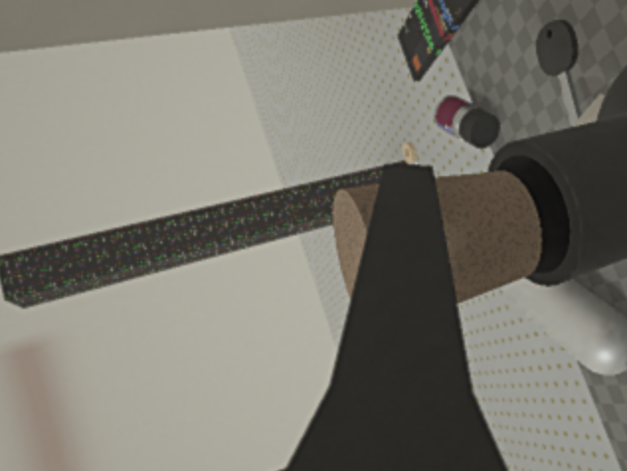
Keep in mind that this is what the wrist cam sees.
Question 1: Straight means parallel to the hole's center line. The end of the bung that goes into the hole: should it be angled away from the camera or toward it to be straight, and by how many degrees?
Away from the camera, 3.1°
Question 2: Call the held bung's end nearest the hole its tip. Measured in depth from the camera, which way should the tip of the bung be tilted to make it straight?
Away from the camera
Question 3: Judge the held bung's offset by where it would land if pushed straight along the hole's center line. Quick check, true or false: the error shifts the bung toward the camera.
True
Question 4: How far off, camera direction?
2.8 mm too close to the camera.
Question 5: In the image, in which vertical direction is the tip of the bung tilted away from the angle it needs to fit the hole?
Down
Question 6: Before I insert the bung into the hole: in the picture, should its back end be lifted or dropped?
Dropped
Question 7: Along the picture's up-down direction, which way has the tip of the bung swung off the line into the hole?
Downward
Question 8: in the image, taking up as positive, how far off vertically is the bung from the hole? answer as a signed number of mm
-0.9 mm
